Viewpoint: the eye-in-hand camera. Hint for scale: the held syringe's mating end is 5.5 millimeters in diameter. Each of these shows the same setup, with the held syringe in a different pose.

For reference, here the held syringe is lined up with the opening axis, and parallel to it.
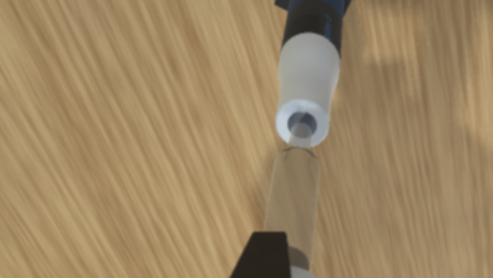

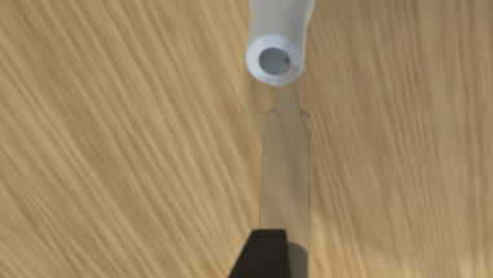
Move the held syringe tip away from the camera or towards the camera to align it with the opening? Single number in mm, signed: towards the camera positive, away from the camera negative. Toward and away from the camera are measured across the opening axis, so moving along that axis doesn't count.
0.1
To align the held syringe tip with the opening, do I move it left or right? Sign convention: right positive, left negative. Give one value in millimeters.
-3.2
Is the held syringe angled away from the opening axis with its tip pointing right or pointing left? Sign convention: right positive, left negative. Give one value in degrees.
-3
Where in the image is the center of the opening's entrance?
(274, 61)
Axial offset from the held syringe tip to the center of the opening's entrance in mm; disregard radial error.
2.4 mm

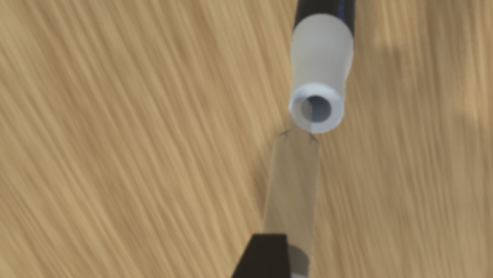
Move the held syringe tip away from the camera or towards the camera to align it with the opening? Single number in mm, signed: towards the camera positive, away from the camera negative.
-1.1
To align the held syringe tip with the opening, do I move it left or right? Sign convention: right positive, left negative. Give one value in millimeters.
3.3
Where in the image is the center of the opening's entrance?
(316, 109)
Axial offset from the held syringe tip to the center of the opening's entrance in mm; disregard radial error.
1.6 mm

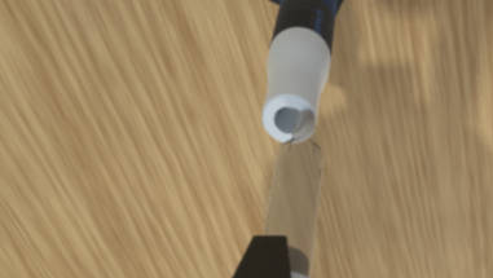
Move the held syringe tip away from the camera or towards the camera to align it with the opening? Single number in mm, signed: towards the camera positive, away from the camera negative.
-1.6
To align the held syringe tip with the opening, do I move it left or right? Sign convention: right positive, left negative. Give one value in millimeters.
-3.7
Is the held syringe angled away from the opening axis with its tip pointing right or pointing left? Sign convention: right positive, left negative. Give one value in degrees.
0
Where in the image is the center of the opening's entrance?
(289, 120)
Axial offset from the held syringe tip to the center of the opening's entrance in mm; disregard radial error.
0.6 mm

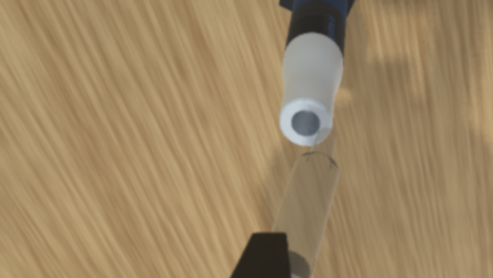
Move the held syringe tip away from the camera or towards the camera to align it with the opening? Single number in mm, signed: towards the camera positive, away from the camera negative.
-1.1
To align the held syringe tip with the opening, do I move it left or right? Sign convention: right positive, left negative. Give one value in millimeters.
-5.2
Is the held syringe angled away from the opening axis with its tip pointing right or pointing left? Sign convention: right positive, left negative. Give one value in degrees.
7
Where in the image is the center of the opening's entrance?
(305, 123)
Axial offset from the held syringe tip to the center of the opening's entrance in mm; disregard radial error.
6.2 mm

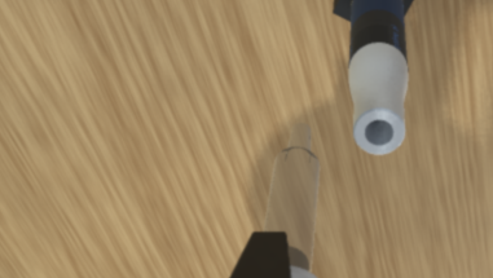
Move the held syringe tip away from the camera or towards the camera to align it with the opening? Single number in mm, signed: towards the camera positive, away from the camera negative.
-3.1
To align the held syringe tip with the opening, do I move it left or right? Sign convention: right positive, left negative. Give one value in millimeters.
17.9
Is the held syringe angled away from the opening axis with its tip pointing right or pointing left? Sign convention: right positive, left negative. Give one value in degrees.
0
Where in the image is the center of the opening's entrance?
(379, 132)
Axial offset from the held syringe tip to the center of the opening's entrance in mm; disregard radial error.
6.6 mm

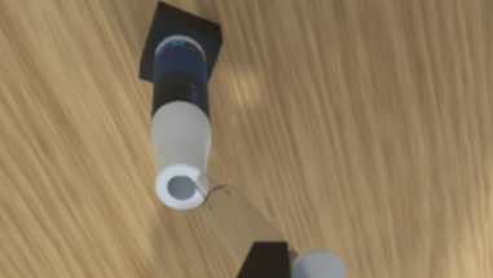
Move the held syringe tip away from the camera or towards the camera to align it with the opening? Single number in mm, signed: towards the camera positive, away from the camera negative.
-4.2
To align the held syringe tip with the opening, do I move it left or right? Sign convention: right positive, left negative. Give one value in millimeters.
-5.1
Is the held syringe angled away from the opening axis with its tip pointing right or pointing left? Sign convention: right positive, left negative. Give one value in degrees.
-16
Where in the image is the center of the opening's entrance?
(181, 187)
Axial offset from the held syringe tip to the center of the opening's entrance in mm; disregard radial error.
4.7 mm

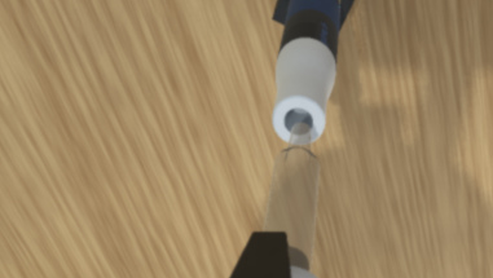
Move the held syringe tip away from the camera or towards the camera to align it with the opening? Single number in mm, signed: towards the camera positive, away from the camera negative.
-0.8
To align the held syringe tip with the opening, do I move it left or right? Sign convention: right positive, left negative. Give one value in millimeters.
-0.9
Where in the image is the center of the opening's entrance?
(298, 121)
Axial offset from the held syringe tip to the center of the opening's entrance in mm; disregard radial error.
5.8 mm
